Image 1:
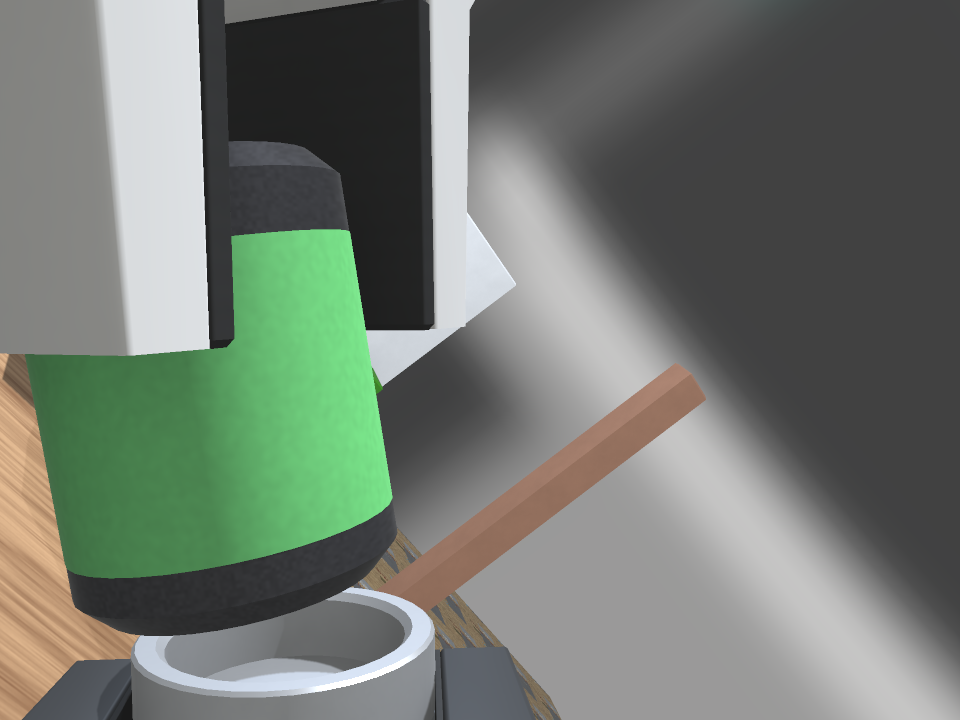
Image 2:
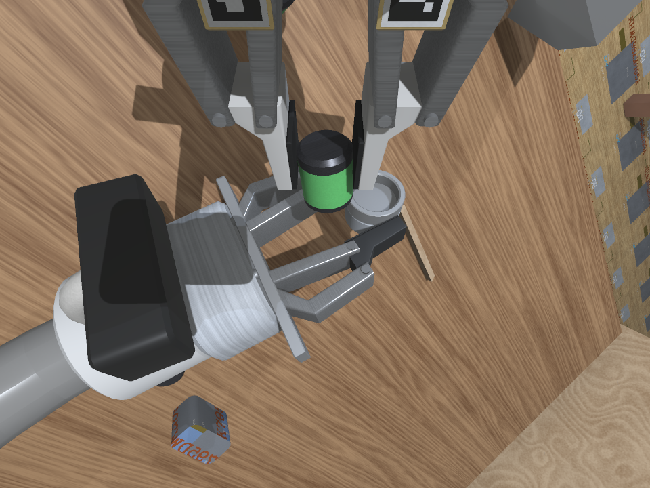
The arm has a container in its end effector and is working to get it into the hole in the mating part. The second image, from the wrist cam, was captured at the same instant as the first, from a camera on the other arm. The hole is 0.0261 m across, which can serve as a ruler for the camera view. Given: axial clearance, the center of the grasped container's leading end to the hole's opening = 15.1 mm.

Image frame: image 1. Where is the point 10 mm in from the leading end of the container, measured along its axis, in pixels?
[223, 457]
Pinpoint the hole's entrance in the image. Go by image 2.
[376, 191]
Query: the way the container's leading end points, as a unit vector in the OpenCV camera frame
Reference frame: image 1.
[0.15, 0.99, 0.08]
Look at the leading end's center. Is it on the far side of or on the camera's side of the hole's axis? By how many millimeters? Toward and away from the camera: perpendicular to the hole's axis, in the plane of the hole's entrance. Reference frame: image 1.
30.8 mm to the camera's side
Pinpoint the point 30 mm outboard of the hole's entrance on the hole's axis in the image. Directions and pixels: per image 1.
[281, 362]
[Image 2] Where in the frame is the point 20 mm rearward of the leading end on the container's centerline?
[325, 166]
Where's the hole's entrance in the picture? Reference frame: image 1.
[287, 630]
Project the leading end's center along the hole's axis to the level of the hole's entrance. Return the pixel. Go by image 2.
[328, 214]
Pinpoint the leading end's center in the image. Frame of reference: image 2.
[328, 197]
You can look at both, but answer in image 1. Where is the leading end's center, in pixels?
[246, 583]
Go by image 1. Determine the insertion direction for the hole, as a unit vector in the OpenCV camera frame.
[0.01, 1.00, 0.07]
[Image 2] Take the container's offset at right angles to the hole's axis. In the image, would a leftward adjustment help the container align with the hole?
No
